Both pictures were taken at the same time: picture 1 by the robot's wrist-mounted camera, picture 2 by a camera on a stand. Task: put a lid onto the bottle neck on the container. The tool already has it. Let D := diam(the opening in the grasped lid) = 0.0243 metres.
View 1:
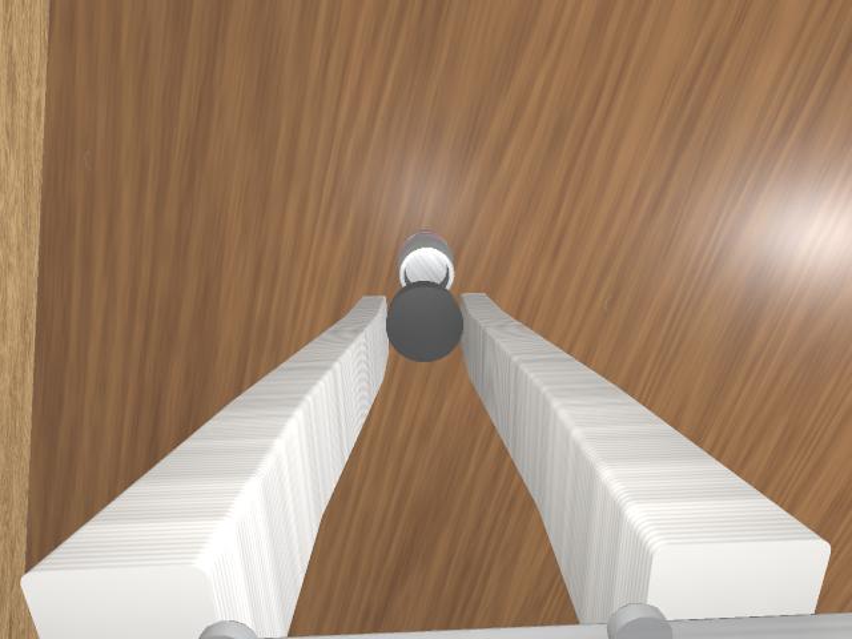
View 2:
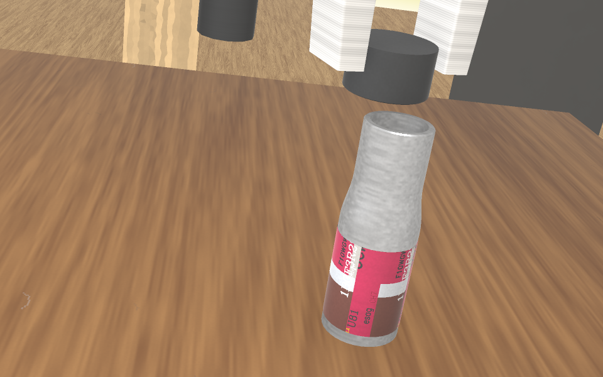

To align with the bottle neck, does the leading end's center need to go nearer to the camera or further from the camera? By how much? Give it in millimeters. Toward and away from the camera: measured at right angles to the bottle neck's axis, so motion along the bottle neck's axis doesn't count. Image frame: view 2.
14.0 mm nearer

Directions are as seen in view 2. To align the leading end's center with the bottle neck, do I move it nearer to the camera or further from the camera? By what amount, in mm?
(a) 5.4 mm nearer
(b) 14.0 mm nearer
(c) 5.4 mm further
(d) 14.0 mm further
b

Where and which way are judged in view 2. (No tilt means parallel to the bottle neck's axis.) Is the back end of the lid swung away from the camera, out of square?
No

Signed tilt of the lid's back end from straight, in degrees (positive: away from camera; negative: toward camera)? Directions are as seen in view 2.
-2°

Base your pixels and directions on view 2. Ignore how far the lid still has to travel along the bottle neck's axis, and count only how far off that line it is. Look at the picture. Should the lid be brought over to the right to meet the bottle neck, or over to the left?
right

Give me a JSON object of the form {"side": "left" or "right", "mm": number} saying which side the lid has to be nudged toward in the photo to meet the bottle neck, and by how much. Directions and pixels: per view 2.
{"side": "right", "mm": 6.5}

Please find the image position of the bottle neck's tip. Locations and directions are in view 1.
(426, 274)

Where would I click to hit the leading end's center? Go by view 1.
(423, 315)

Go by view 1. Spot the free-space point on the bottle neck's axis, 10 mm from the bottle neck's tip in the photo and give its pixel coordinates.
(427, 279)

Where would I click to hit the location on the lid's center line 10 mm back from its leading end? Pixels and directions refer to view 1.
(424, 321)

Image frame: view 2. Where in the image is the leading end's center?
(385, 89)

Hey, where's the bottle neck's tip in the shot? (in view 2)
(399, 122)

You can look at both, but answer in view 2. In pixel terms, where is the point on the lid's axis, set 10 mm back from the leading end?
(390, 59)

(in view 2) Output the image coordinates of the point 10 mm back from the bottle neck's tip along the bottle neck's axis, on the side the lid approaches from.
(406, 91)

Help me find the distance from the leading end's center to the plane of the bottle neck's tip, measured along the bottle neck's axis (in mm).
5.6

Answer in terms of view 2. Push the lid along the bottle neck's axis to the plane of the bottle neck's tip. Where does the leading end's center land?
(382, 106)

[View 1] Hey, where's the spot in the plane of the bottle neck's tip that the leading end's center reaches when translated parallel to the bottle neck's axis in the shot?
(423, 312)
